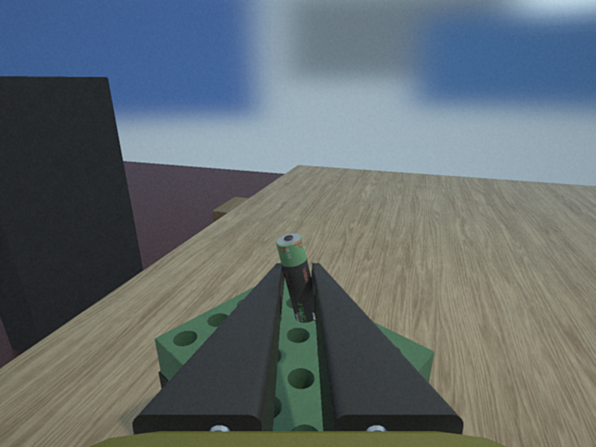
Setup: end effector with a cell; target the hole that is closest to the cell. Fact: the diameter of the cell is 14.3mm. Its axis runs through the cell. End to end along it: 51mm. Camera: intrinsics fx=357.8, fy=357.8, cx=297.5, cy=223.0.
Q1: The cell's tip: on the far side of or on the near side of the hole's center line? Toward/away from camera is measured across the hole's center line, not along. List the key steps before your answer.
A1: Tip at (307, 315), hole at (301, 378)
Gap along the axis ≈ 44.7 mm
Pushed straight in, it lands at (306, 374)
Its miss has a component of 3.8 px to the far side
Scale that way ≈ 1.23 px/mm
Offset = 3.8 / 1.23 = 3.1 mm
Final answer: Far side
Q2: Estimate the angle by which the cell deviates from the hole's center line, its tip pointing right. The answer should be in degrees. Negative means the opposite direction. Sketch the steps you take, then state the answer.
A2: Tip at (307, 315)
50 mm back along its center line: (288, 239)
If it were straight, that would be at (308, 236)
The difference has a component of 19.4 px left
At about 1.89 px/mm, that's 19.4 / 1.89 = 10.3 mm
Its upper end leans asin(10.3 / 50) = 12° that way, so its tip points right
Final answer: 12
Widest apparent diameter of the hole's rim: 27 px
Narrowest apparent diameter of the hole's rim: 21 px
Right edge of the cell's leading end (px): (319, 313)
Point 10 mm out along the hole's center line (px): (301, 365)
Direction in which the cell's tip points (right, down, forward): [0.21, 0.90, 0.38]
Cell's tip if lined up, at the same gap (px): (301, 318)
